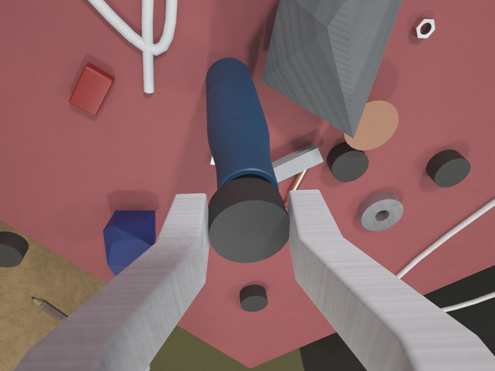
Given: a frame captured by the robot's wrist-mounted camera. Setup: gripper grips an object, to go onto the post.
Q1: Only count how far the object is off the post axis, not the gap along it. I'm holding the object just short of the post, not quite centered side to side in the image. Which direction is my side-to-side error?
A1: Leftward.
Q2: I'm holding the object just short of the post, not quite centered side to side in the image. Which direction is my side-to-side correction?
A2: Rightward.
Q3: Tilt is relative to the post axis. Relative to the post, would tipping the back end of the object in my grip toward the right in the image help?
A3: No
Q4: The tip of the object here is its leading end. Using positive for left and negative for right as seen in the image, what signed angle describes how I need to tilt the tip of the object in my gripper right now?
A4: -2°
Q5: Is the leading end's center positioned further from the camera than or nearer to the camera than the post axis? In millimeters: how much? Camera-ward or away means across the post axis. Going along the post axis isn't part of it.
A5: 4.2 mm further
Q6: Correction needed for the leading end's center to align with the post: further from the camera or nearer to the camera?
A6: nearer
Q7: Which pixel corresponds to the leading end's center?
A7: [245, 209]
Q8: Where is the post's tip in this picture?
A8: [248, 194]
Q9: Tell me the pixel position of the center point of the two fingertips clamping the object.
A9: [248, 213]
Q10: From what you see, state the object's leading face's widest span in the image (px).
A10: 75
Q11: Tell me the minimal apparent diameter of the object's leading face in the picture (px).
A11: 59
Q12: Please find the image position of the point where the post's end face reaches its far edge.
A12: [252, 216]
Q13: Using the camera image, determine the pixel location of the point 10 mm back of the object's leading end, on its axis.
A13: [249, 228]
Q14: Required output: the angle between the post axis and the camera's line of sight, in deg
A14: 39
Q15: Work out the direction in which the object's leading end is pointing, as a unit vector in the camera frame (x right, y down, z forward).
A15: [-0.13, -0.55, 0.82]
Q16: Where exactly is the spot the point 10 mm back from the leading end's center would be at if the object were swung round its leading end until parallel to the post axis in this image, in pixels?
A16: [248, 230]
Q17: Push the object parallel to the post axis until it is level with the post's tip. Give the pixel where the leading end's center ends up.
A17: [244, 204]
